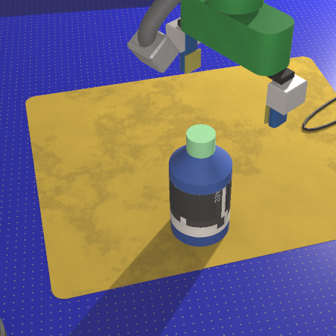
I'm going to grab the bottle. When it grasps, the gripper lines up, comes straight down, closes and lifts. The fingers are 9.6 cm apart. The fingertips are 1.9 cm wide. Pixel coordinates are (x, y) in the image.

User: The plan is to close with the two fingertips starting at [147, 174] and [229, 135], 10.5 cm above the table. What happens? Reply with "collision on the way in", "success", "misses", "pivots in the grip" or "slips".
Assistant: success
